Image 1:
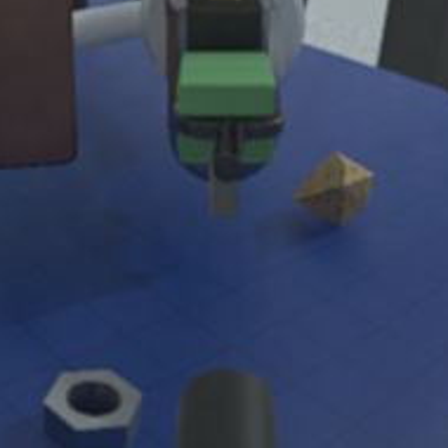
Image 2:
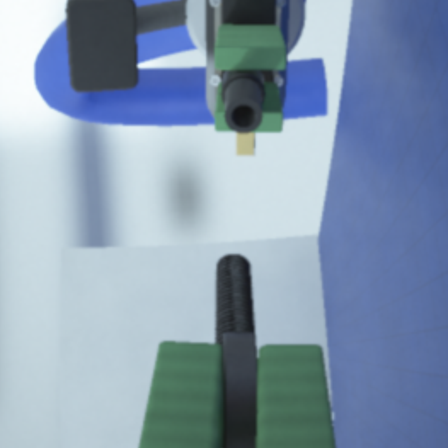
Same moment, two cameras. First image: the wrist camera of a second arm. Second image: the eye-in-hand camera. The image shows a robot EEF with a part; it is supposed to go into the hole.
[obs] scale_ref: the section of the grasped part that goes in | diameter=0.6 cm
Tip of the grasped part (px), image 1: (227, 168)
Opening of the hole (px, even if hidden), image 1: (226, 405)
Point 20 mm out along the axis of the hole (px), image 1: (227, 311)
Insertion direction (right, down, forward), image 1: [-0.01, 0.27, -0.96]
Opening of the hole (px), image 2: (243, 116)
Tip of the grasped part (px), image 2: (233, 266)
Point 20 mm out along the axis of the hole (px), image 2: (244, 147)
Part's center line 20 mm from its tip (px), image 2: (235, 353)
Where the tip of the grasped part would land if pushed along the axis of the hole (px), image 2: (236, 116)
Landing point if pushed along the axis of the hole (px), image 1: (226, 391)
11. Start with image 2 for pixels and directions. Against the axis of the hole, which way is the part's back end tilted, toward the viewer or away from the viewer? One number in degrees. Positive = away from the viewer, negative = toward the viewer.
1
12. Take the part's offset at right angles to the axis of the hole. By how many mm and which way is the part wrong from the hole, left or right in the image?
2.1 mm left
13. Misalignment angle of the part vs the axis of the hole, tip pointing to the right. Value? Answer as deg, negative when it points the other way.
-2
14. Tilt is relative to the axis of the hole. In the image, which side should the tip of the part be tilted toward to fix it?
Right
